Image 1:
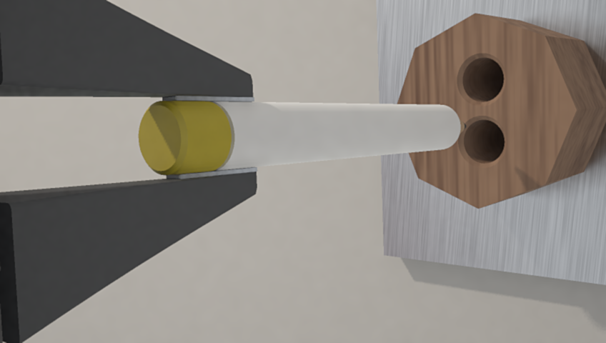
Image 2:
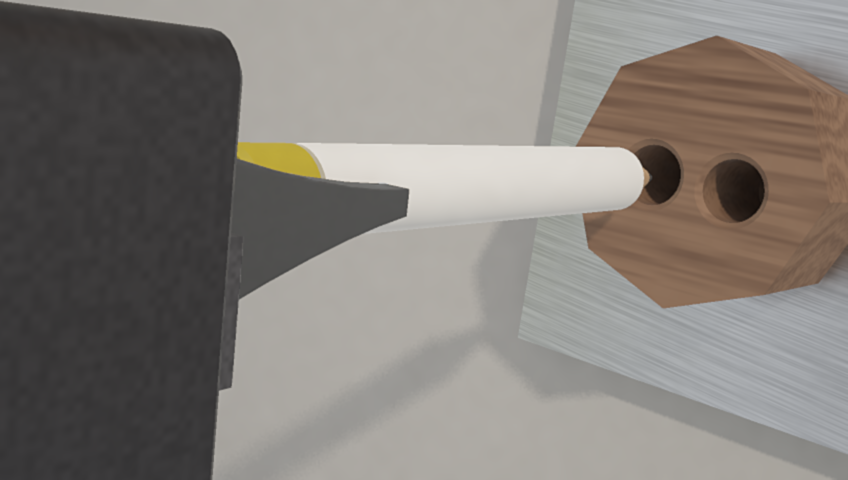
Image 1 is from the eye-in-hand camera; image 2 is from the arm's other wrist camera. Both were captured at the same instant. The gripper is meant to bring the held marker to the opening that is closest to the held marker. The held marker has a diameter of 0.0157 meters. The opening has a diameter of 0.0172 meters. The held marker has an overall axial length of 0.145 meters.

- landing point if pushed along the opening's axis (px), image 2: x=672, y=177
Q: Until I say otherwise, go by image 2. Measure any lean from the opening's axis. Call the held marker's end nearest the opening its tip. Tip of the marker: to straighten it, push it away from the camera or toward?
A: Toward
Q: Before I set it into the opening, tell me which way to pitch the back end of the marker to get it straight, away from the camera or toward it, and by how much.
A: Away from the camera by 2°
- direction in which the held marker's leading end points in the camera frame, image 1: [0.62, -0.07, 0.78]
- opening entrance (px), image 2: x=650, y=174
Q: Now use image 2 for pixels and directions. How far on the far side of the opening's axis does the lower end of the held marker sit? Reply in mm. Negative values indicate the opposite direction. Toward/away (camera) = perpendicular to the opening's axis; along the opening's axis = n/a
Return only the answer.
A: -7
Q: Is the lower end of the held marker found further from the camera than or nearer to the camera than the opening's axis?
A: nearer
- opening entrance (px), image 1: x=481, y=141
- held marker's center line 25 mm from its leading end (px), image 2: x=604, y=179
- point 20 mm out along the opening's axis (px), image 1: x=457, y=145
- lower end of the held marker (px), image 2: x=649, y=177
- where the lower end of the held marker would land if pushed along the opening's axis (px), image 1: x=480, y=124
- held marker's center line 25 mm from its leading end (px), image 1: x=432, y=127
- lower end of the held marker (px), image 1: x=464, y=126
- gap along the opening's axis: 14 mm
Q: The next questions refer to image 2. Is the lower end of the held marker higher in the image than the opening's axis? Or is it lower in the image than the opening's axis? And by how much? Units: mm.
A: lower, 1 mm
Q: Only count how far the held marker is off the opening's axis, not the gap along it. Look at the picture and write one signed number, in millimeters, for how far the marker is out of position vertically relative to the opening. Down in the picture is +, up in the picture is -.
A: +1 mm
